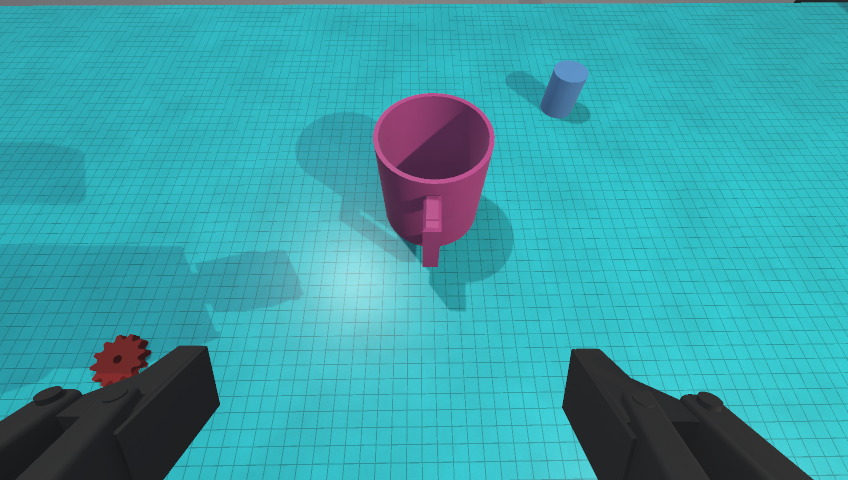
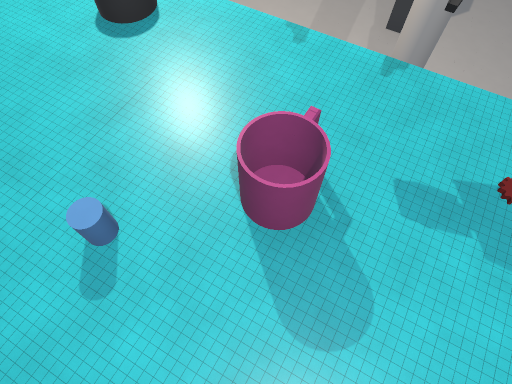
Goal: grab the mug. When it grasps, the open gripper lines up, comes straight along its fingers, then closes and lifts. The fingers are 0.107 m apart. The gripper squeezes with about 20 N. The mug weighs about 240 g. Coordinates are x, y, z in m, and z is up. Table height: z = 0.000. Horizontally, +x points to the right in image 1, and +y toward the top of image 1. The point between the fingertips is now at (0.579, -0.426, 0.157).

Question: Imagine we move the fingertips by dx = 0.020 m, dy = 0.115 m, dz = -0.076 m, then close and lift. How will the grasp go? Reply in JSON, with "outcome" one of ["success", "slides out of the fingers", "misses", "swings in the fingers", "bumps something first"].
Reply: {"outcome": "success"}

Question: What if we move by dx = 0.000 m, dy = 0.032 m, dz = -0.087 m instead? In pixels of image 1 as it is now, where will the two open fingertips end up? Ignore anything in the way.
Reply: (313, 330) and (498, 331)

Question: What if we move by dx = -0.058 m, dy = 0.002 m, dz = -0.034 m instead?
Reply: (115, 378) and (385, 380)

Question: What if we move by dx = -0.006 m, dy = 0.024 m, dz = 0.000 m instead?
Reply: (218, 298) and (534, 300)

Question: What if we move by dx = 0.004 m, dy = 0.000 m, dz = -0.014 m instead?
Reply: (248, 379) and (561, 382)
